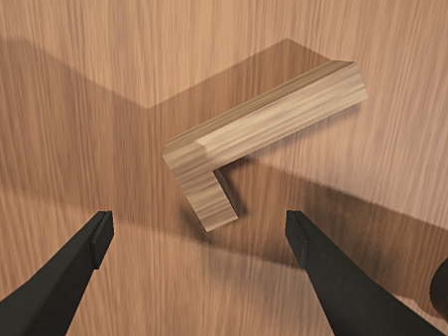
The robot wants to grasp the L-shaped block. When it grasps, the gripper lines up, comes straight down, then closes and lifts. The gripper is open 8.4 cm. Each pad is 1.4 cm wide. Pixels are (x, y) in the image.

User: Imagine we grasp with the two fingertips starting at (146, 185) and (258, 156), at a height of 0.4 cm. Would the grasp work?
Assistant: Yes.
